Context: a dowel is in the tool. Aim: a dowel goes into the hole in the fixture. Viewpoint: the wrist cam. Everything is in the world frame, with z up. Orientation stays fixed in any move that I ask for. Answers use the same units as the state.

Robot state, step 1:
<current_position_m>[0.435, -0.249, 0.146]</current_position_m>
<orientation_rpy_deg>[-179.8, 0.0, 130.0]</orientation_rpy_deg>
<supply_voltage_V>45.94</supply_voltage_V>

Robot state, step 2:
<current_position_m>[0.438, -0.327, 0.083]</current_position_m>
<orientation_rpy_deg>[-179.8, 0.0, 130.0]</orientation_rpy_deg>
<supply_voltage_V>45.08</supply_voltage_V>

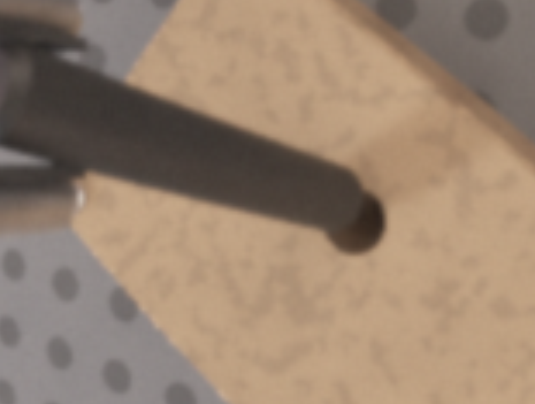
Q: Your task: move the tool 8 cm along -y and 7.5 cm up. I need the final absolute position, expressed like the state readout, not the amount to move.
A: [0.438, -0.407, 0.158]

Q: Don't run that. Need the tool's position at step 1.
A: [0.435, -0.249, 0.146]
